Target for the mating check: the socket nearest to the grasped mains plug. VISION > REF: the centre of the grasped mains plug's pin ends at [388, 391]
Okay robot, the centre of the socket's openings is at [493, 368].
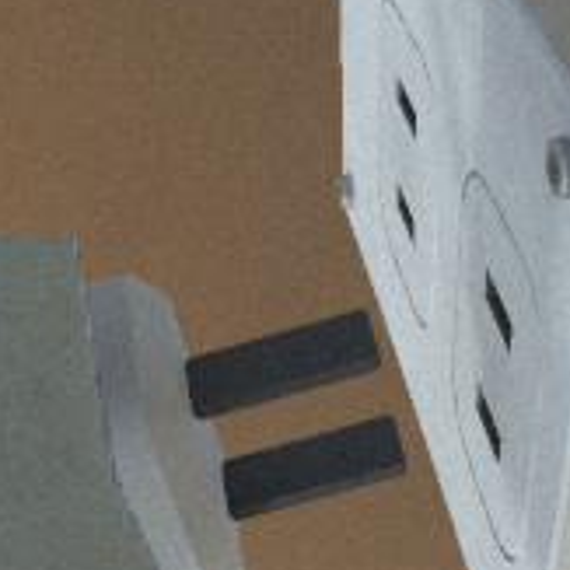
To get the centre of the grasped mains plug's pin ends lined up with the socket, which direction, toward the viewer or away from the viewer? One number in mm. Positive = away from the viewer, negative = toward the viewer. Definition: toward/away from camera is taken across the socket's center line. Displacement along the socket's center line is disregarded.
0.8
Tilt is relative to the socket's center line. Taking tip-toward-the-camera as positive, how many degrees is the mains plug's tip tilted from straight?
9 degrees
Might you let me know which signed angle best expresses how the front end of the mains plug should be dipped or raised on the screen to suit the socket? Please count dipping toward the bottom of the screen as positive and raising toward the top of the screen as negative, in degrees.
+8°
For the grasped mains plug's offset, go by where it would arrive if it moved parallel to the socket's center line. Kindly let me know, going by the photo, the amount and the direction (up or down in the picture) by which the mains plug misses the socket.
Down, 0.6 mm
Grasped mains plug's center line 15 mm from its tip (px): [218, 439]
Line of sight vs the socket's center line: 76 degrees
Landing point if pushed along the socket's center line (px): [496, 375]
